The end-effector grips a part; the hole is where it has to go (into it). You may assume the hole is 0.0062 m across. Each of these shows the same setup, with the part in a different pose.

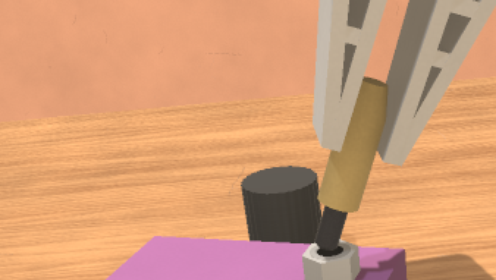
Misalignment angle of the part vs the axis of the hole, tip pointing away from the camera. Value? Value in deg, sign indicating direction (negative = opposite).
-1
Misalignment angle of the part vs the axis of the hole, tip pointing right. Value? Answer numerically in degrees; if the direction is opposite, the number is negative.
-21
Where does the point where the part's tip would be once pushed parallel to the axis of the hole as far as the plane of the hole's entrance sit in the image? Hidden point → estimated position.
[325, 250]
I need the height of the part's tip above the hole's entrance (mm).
1

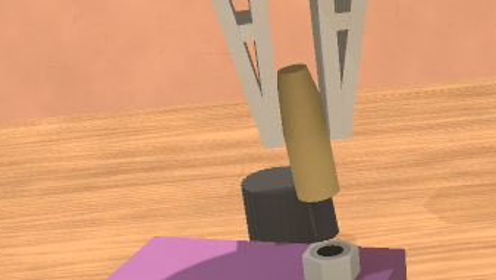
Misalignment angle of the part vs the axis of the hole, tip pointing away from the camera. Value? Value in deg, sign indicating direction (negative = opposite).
2
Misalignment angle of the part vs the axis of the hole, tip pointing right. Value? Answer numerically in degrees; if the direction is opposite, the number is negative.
6
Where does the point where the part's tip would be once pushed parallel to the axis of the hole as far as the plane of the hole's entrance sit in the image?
[329, 248]
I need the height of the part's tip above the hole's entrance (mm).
3

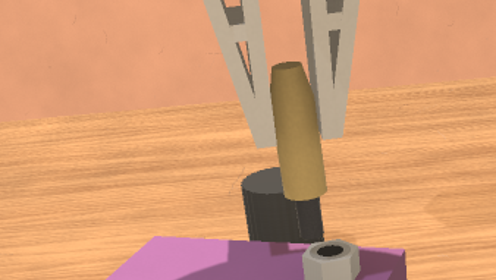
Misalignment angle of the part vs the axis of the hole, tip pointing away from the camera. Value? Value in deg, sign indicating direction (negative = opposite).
0
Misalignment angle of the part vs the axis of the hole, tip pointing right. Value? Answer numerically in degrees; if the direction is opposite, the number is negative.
2
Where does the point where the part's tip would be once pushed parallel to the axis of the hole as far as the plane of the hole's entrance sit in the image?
[314, 252]
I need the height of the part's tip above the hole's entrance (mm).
4

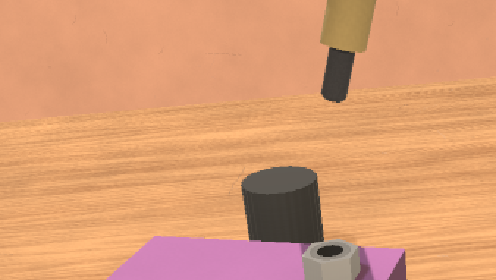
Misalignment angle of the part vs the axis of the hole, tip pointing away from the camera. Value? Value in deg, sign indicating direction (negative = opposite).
-2
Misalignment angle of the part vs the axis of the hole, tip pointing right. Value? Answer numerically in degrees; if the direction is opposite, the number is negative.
-16
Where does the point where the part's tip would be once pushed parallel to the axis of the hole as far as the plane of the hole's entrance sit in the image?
[347, 249]
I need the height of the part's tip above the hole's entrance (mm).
35

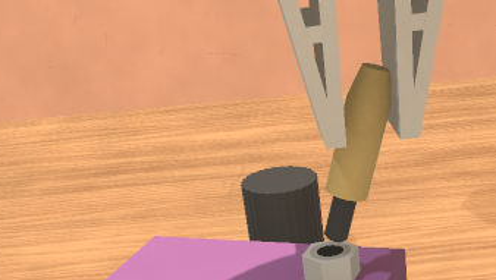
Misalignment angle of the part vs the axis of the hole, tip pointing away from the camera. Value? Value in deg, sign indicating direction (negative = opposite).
-3
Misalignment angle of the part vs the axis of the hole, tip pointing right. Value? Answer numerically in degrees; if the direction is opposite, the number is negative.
-18
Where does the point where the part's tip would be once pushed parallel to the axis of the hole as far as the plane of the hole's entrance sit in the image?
[336, 252]
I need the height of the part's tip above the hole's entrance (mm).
3

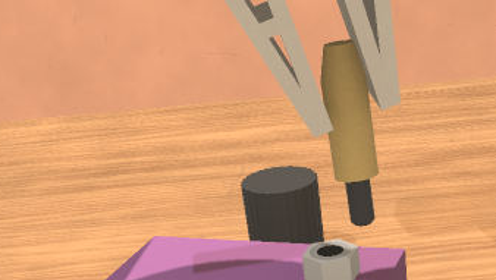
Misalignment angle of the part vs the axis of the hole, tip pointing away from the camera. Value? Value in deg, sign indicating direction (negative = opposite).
-5
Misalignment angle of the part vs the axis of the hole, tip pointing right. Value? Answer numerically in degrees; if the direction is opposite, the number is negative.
3
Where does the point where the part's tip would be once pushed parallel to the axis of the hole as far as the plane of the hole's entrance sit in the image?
[365, 252]
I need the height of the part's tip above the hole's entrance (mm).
7

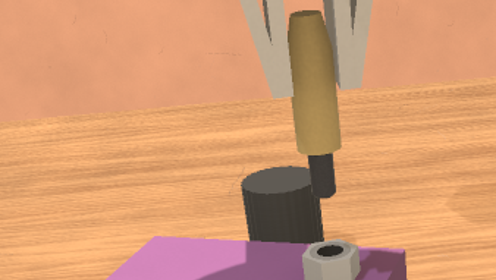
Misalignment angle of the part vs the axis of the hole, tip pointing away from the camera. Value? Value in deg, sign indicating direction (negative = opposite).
0
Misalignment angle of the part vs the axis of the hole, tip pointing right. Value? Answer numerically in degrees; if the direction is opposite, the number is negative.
0
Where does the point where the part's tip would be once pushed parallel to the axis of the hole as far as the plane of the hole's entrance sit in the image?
[330, 250]
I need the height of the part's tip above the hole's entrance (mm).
14

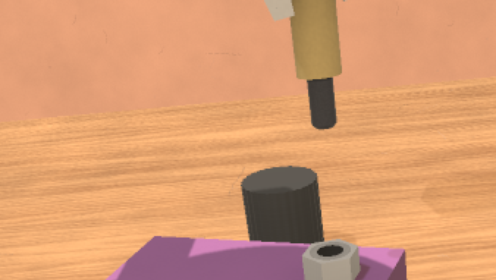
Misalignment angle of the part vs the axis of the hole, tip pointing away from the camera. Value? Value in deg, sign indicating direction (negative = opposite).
-4
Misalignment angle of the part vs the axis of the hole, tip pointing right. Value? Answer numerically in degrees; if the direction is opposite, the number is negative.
0
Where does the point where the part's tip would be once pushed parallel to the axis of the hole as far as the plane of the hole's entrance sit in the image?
[336, 247]
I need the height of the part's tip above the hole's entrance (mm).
28
